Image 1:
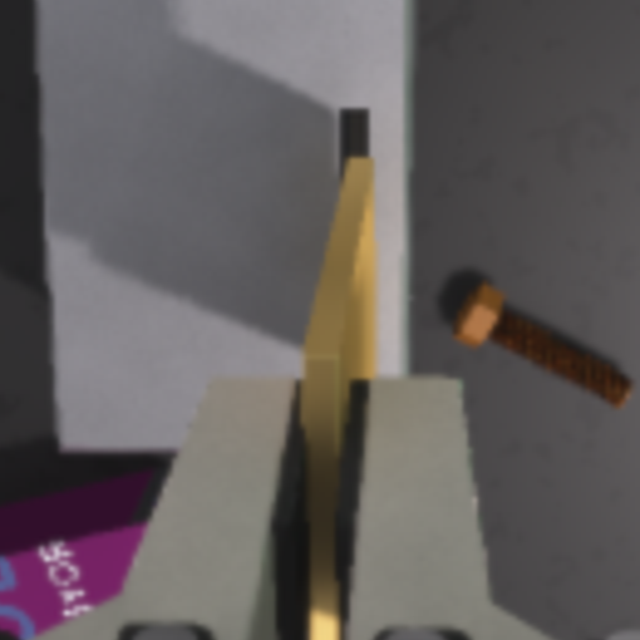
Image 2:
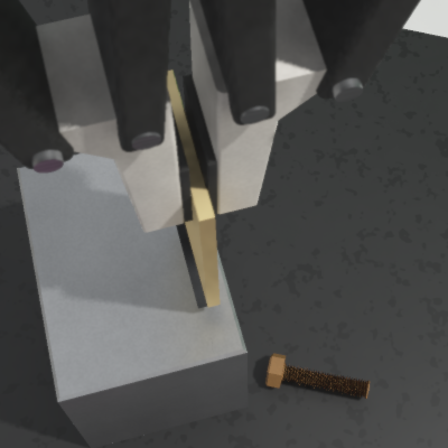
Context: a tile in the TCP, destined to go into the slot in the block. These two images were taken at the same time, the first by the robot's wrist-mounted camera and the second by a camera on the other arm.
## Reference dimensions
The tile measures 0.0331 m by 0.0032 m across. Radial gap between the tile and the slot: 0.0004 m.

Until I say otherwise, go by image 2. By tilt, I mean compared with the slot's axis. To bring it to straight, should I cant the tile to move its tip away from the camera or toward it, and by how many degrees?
Tip toward the camera, 7°
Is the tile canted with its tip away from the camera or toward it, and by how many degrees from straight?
Tip away from the camera, 7°
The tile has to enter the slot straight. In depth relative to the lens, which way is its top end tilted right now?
Toward the lens
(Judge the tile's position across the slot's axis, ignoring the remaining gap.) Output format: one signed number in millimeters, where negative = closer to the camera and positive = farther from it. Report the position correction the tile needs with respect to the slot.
4
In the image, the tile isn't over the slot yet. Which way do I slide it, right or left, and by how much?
Left, 2 mm
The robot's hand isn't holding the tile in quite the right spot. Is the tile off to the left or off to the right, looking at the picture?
It's off to the right.
